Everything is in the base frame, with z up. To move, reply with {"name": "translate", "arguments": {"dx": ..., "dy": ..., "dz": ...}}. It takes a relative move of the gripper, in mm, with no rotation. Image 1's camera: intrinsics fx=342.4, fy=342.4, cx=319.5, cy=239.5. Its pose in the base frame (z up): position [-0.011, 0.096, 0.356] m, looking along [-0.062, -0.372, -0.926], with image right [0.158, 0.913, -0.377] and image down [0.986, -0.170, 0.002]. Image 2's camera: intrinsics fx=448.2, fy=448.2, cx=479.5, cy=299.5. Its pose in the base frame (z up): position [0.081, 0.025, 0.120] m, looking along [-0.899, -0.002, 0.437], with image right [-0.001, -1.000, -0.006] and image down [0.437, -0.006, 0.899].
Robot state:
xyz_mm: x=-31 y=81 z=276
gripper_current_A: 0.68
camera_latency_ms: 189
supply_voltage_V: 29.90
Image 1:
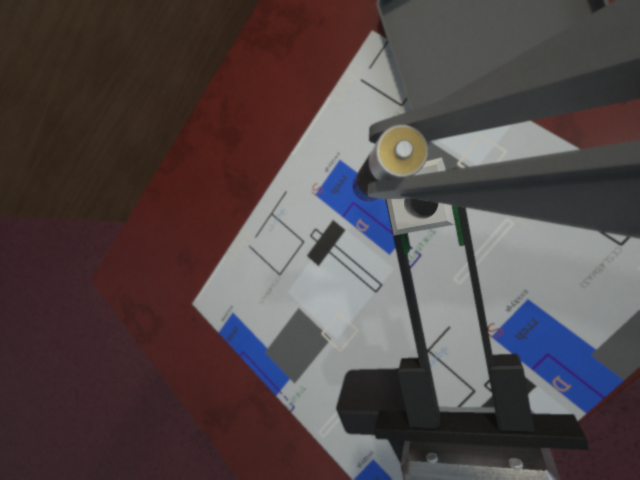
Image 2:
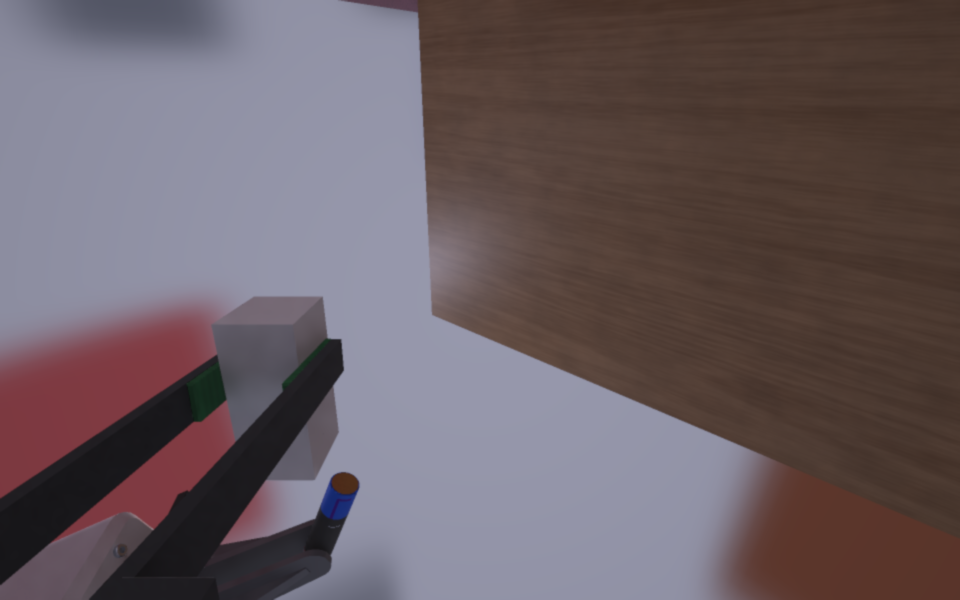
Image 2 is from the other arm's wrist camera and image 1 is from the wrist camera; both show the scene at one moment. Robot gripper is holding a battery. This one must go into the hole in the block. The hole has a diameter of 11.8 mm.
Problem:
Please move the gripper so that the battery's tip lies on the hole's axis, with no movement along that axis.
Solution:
{"name": "translate", "arguments": {"dx": 9, "dy": 14, "dz": -1}}

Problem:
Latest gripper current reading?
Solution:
0.68 A

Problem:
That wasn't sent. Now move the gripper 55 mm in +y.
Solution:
{"name": "translate", "arguments": {"dx": 0, "dy": 55, "dz": 0}}
